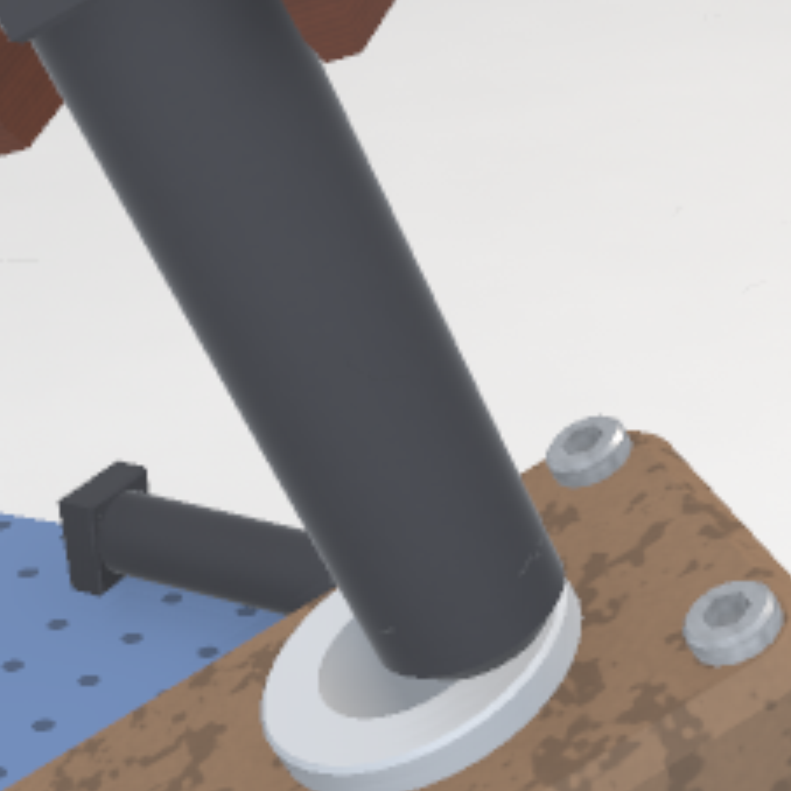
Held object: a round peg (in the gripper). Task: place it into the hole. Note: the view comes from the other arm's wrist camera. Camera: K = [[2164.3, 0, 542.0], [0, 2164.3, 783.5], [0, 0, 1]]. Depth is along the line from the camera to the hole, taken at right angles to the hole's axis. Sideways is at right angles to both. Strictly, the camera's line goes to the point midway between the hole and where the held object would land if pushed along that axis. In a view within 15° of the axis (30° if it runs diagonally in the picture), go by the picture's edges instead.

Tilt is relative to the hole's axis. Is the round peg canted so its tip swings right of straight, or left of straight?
Left
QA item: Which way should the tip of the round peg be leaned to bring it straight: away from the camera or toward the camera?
The tip should be leaned 2° away from the camera.
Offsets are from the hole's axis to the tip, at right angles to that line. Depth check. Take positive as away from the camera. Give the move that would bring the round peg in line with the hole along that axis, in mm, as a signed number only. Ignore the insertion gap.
+5.2
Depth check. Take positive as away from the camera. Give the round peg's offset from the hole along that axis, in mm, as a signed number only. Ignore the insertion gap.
-5.2
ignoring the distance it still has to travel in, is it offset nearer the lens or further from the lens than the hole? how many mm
nearer the lens, 5.2 mm
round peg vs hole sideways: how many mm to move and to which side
4.5 mm, left
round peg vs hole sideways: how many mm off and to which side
4.5 mm, right
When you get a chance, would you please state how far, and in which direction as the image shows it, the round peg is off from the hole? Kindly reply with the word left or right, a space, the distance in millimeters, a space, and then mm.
right 4.5 mm
